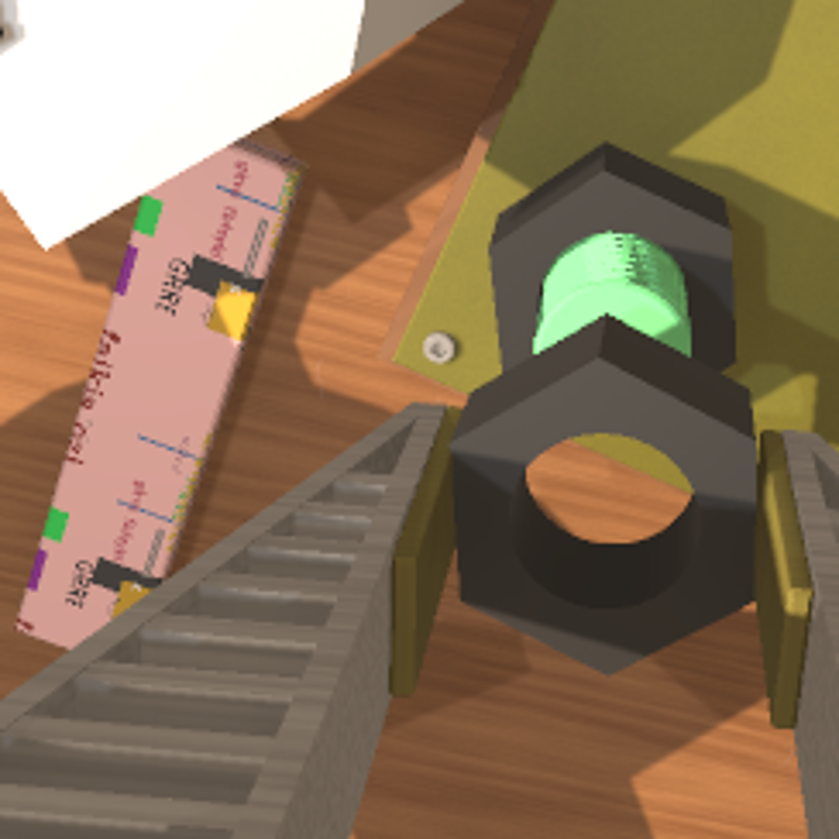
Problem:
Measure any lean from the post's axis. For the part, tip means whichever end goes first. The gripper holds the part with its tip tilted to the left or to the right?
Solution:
The tip is tilted to the right.
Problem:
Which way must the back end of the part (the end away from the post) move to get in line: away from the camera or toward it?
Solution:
Away from the camera
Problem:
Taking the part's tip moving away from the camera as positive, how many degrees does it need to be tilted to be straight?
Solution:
-3°
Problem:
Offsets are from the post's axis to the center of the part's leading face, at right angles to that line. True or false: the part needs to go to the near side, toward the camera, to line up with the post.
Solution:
True
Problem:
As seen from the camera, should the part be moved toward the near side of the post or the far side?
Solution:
near
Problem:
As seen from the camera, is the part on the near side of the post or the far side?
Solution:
far
